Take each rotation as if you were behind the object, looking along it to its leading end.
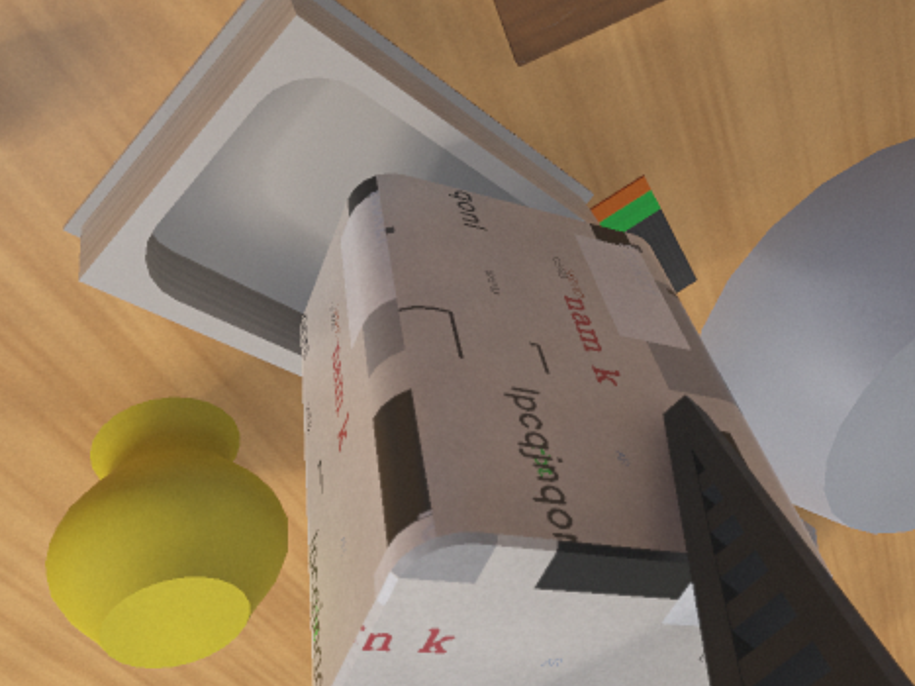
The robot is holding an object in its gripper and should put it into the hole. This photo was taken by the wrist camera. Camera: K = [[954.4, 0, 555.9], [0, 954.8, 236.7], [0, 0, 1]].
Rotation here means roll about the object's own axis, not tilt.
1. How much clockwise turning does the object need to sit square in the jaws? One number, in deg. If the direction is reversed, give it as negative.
21
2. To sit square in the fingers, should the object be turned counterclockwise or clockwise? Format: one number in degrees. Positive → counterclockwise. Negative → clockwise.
-21
